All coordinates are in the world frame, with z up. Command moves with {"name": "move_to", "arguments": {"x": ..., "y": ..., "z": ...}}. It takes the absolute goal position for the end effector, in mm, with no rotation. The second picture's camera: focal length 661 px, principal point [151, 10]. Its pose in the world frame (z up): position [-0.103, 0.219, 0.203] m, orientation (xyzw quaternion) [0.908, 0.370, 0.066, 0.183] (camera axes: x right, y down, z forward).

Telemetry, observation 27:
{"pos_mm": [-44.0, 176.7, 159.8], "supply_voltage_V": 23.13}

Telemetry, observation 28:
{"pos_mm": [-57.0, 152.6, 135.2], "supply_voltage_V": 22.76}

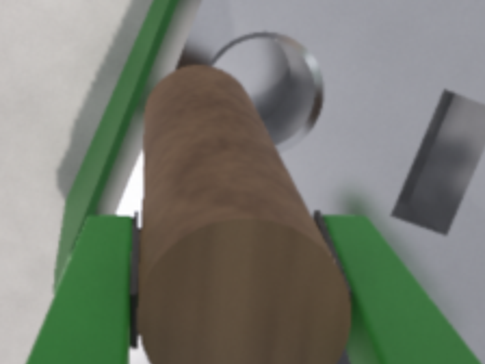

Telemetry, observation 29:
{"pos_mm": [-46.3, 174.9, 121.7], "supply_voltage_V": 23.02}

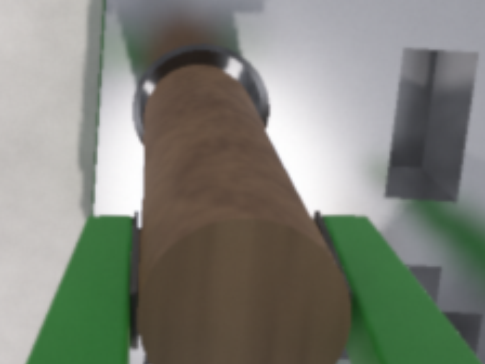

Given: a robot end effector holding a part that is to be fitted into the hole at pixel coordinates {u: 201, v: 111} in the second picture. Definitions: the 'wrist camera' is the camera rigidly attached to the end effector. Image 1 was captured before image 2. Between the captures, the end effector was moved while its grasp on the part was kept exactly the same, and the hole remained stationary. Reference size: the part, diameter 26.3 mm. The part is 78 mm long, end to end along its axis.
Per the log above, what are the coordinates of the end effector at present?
[-46.3, 174.9, 121.7]

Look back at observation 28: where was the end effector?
[-57.0, 152.6, 135.2]
